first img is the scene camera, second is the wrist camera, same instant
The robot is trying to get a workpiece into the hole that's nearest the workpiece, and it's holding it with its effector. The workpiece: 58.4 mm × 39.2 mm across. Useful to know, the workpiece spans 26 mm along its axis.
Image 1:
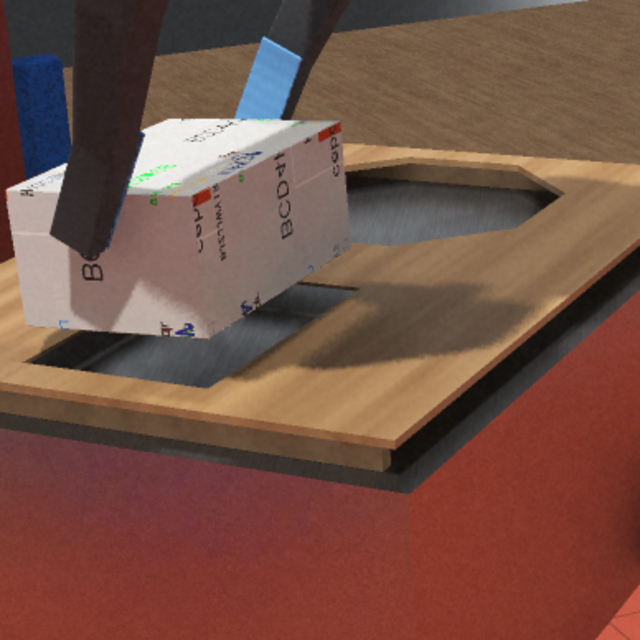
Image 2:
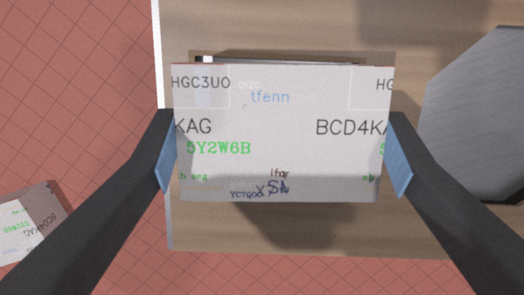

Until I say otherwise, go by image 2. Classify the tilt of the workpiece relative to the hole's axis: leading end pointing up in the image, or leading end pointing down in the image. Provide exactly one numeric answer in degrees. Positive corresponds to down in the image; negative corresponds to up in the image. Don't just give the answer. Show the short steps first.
Leading end at [275, 119]
20 mm back along its center line: [279, 132]
If it were straight, that would be at [278, 135]
The difference has a component of 2.7 px up in the image
At about 3.24 px/mm, that's 2.7 / 3.24 = 0.8 mm
Its tail end leans asin(0.8 / 20) = 2° that way, so its leading end points down in the image
So: 2
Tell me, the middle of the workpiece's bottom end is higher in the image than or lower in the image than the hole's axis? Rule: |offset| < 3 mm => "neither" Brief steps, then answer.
Leading end at [275, 119], hole at [274, 115]
Gap along the axis ≈ 6.9 mm
Pushed straight in, it lands at [275, 115]
Its miss has a component of 0.2 px down in the image
Scale that way ≈ 2.58 px/mm
Offset = 0.2 / 2.58 = 0.1 mm
So: neither
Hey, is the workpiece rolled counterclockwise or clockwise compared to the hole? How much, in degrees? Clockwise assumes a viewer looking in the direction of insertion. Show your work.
Across its leading end, its midline runs from [194, 118] to [356, 120]
Matched to the hole, that would run from [194, 116] to [356, 122]
So it's rolled about 2° counterclockwise
So: counterclockwise, 2 degrees
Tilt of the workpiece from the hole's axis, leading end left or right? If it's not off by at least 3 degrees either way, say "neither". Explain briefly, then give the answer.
Leading end at [275, 119]
20 mm back along its center line: [279, 132]
If it were straight, that would be at [278, 135]
The difference has a component of 0.7 px right
At about 3.37 px/mm, that's 0.7 / 3.37 = 0.2 mm
Its tail end leans asin(0.2 / 20) = 1° that way, so its leading end points left
So: neither
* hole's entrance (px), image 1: [197, 319]
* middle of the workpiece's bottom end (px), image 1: [195, 285]
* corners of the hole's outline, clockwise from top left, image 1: [21, 358], [189, 265], [360, 284], [207, 384]
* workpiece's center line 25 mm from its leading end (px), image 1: [180, 158]
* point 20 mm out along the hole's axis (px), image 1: [189, 220]
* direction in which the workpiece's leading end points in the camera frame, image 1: [0.09, 0.92, 0.37]
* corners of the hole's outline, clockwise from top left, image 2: [193, 55], [360, 63], [345, 167], [196, 162]
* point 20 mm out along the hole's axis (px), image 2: [277, 128]
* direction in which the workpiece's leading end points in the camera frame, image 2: [-0.01, -0.28, 0.96]
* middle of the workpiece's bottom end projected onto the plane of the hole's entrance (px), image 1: [198, 319]
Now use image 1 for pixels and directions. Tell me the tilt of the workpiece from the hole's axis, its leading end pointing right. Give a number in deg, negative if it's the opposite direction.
2
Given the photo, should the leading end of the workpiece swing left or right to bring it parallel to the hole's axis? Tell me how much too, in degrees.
left, 2 degrees
